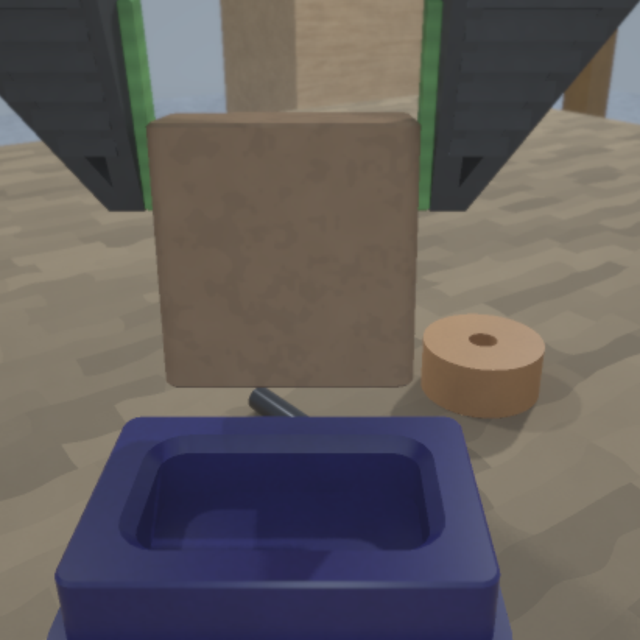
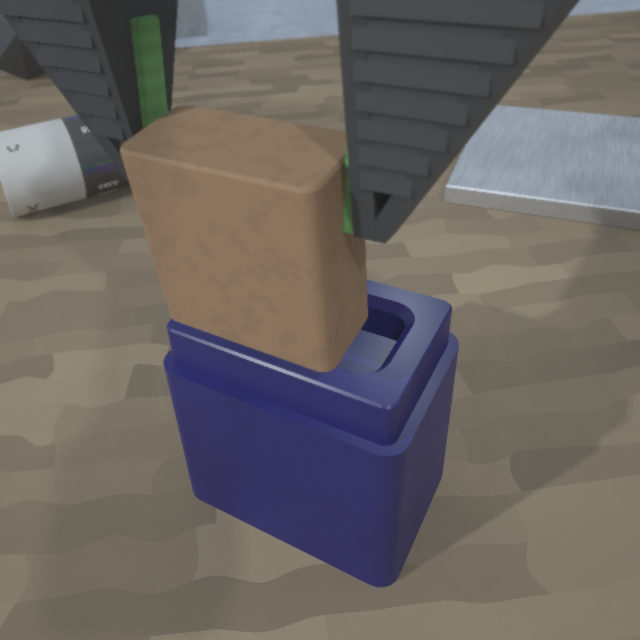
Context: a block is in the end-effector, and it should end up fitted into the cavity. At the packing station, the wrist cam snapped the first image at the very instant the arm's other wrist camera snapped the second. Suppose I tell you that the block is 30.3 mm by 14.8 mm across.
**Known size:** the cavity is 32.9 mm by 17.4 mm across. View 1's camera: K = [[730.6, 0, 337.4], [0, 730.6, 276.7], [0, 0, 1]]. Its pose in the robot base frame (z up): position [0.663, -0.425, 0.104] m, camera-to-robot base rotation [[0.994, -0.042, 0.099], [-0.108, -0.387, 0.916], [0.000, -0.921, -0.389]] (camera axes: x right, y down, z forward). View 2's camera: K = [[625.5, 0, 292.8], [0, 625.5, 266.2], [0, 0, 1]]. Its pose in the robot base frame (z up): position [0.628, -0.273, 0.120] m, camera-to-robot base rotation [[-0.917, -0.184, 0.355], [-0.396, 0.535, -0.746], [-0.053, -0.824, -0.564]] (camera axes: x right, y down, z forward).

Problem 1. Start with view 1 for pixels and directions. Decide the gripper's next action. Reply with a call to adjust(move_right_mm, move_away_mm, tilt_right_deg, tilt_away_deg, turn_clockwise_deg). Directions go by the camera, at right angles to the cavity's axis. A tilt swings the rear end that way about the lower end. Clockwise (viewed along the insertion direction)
adjust(-1.3, -13.0, 0, -6, 0)
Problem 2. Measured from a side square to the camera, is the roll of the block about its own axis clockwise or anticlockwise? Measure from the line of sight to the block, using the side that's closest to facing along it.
Clockwise
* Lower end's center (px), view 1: [292, 364]
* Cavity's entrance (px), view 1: [285, 486]
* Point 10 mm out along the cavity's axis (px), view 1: [283, 414]
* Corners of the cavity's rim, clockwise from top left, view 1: [162, 442], [417, 442], [434, 539], [126, 539]
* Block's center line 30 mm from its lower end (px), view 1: [287, 129]
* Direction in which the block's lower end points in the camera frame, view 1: [0.00, 0.95, 0.30]
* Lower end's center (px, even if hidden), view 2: [267, 315]
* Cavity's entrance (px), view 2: [309, 314]
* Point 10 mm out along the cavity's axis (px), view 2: [307, 269]
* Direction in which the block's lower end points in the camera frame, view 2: [0.10, 0.77, 0.63]
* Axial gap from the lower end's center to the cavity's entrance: 0.0090 m
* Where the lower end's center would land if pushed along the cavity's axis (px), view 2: [271, 357]
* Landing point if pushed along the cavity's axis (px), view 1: [294, 422]
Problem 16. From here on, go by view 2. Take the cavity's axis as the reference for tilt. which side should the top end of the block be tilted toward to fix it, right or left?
right
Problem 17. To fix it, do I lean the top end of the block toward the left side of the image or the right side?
Right side
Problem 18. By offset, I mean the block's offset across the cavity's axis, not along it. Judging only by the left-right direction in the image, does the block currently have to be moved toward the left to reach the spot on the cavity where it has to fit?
No
